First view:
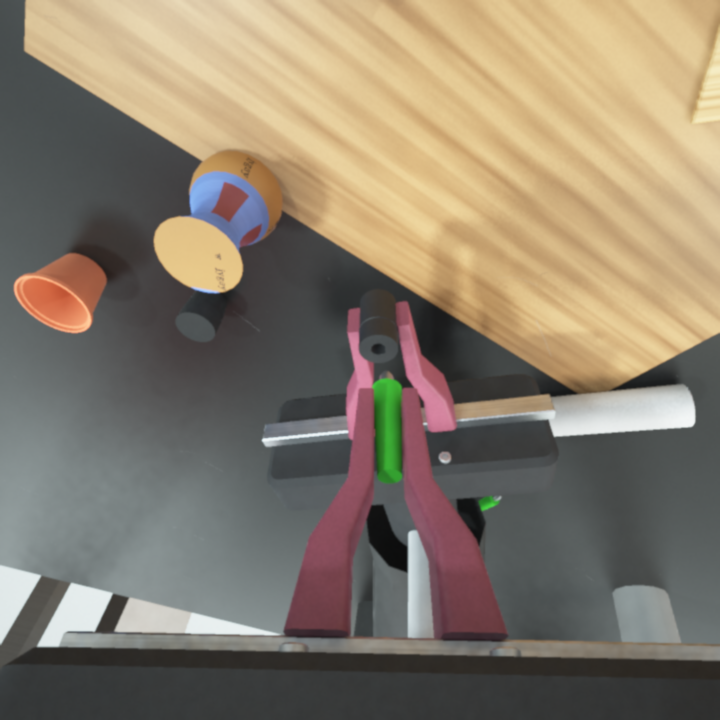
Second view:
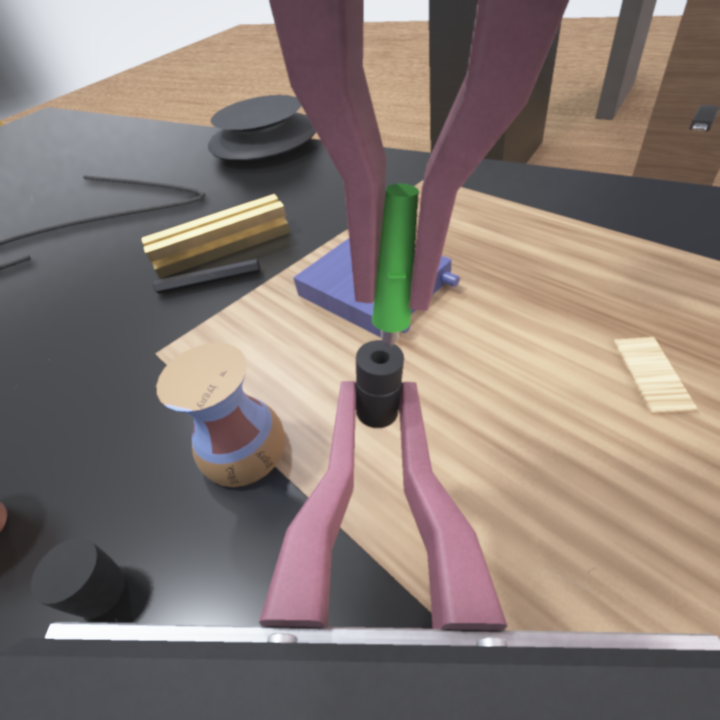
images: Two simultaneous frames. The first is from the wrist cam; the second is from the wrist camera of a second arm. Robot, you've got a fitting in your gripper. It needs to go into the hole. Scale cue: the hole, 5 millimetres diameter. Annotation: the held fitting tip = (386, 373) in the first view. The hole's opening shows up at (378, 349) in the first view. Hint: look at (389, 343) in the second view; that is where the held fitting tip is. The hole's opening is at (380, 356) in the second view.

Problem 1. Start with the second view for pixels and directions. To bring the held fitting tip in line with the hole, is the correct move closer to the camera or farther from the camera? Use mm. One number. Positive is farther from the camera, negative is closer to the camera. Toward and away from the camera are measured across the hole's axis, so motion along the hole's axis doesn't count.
3.0
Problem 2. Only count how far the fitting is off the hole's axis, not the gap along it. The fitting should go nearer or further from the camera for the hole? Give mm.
Further, 3.0 mm.
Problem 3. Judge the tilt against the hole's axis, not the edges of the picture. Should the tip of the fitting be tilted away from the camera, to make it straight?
Yes
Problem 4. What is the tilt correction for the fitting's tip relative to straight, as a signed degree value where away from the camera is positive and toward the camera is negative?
+4°
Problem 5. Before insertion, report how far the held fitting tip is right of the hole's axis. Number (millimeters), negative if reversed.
2.1
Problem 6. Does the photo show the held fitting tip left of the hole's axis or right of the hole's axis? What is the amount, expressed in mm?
right, 2.1 mm
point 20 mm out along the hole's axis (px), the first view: (378, 397)
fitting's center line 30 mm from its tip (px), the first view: (388, 450)
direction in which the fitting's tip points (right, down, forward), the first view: [0.02, -0.66, 0.75]
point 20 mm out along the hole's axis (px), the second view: (383, 297)
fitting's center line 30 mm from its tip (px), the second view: (398, 230)
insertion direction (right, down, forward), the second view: [-0.01, 0.69, 0.73]
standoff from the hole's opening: 7.9 mm
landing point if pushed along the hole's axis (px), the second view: (387, 365)
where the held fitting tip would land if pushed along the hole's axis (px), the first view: (385, 355)
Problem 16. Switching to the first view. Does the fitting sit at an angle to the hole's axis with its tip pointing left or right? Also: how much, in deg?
0°
